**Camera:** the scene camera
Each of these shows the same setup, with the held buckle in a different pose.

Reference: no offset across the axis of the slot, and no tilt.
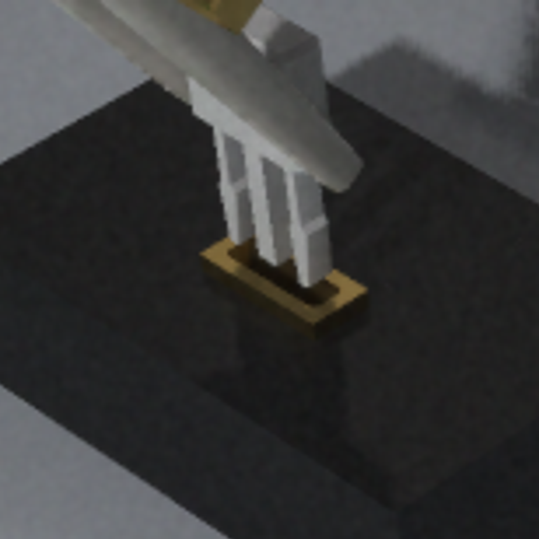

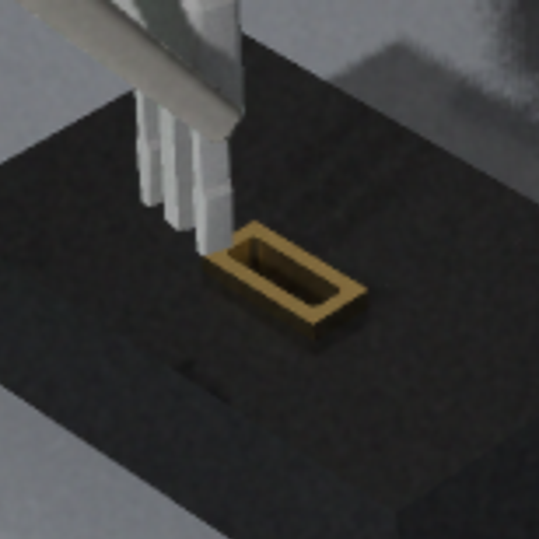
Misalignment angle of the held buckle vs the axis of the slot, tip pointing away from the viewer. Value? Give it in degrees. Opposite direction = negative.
-3.7
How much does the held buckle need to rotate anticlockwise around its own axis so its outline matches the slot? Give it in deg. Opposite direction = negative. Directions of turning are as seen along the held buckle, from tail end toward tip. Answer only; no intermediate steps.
9.4
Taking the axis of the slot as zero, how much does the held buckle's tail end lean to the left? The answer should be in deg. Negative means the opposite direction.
-5.2
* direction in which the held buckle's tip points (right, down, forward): [-0.09, 0.75, 0.66]
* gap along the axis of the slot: 12 mm

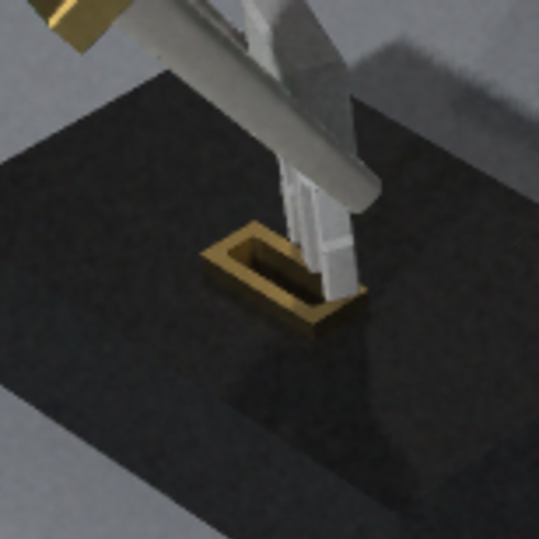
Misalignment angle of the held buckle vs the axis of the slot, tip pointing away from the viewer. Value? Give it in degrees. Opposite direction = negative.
0.0
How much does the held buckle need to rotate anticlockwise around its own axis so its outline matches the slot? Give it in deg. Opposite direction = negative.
22.5
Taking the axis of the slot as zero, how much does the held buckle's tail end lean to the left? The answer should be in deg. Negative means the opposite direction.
0.0
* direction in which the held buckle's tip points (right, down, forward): [-0.01, 0.69, 0.72]
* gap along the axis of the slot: 0 mm

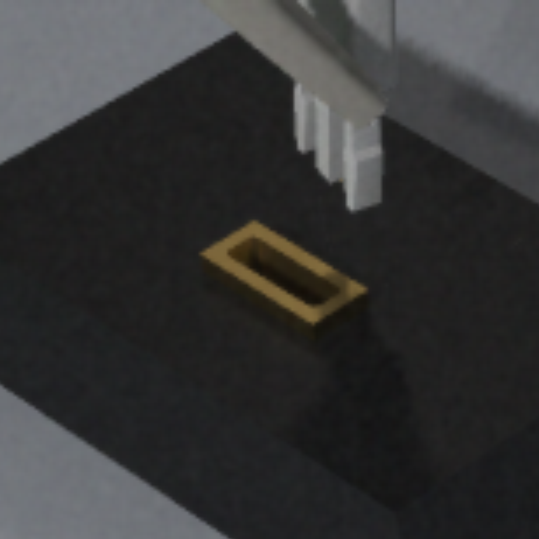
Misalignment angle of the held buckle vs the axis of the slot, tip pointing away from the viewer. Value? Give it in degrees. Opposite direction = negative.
3.0
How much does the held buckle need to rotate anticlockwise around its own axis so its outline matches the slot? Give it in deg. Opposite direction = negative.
14.5
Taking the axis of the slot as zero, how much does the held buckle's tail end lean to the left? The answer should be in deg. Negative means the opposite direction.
-4.6
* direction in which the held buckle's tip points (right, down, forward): [-0.10, 0.66, 0.74]
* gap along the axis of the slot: 11 mm

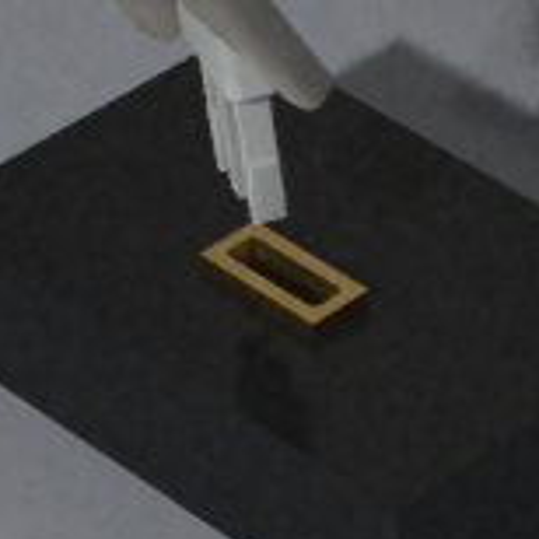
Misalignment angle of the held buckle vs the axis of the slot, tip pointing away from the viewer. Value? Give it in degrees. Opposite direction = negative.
-3.1
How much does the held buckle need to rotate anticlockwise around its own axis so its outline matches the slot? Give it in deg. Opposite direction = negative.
22.4
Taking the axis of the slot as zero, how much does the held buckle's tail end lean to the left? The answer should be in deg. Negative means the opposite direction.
0.5
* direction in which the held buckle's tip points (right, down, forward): [0.01, 0.73, 0.69]
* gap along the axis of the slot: 13 mm

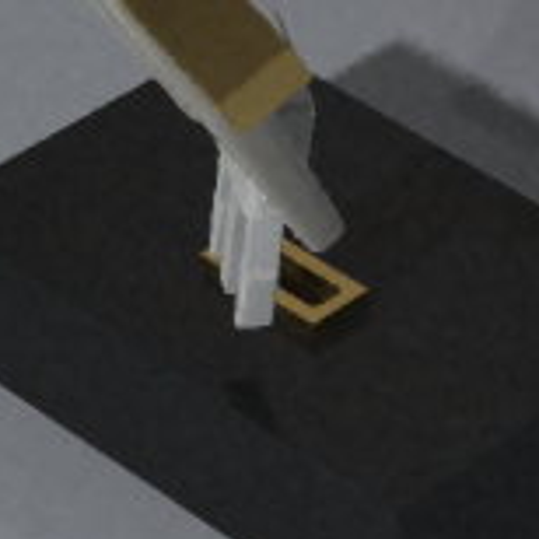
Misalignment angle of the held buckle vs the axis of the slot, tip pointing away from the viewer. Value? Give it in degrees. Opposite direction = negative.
4.3
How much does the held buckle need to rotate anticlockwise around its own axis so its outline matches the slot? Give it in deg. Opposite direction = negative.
27.8
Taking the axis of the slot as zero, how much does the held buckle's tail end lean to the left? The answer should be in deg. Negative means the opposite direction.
-11.6
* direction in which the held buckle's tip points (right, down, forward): [-0.23, 0.65, 0.72]
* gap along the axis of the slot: 8 mm

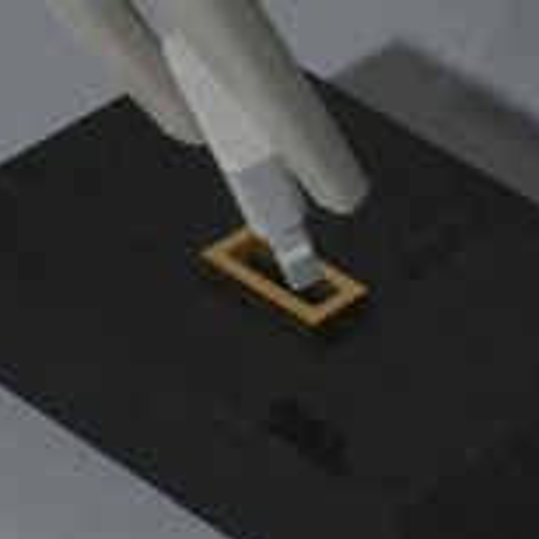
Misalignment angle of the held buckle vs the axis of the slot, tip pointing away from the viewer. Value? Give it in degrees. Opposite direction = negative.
24.2
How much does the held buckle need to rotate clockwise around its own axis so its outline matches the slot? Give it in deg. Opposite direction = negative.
-21.8
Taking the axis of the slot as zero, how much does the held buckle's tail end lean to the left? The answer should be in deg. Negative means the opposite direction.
8.1
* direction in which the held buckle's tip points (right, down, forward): [0.04, 0.32, 0.95]
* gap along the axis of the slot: 13 mm
